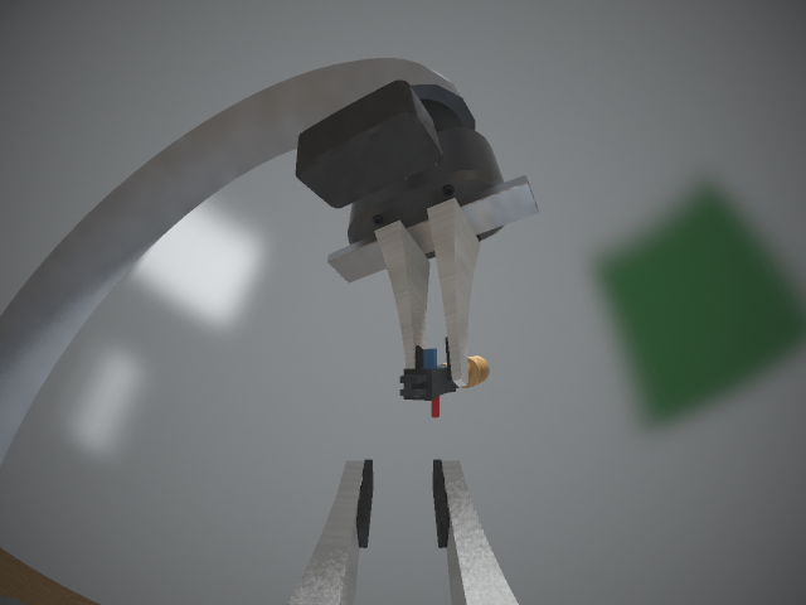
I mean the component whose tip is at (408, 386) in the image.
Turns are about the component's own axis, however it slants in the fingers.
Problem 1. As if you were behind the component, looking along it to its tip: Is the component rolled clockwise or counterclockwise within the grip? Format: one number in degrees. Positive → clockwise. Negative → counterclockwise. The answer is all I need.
-14

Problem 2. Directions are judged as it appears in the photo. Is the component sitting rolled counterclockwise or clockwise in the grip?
Clockwise
